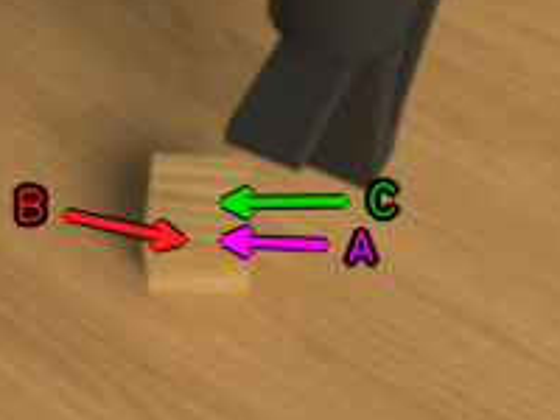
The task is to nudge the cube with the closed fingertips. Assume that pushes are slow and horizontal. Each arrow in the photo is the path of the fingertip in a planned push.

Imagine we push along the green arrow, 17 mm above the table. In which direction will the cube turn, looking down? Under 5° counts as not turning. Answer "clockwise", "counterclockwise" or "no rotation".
counterclockwise

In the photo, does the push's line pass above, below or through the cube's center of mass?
Above it

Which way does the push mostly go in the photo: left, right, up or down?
left

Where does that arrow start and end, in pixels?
From (343, 201) to (225, 202)
